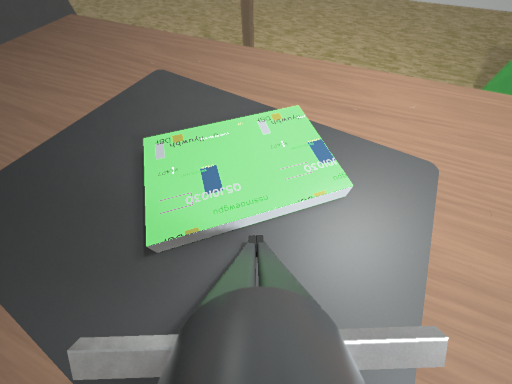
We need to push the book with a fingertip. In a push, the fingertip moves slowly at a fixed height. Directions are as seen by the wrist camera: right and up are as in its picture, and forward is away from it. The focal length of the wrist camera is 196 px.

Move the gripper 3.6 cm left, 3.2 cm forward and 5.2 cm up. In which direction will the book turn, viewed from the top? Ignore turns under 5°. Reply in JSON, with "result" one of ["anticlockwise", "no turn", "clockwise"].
{"result": "clockwise"}

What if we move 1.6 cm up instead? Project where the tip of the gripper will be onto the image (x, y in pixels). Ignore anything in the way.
(256, 223)

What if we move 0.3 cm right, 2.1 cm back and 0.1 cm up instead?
(259, 246)
